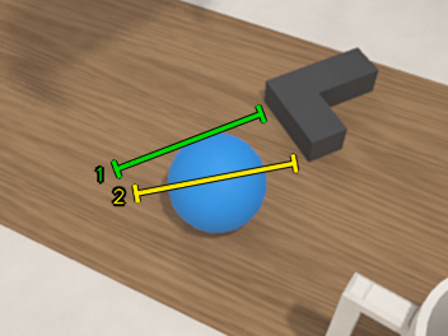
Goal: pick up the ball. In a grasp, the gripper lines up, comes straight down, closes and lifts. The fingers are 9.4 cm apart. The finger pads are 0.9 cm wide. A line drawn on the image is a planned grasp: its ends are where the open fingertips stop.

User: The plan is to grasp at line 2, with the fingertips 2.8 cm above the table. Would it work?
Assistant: Yes.
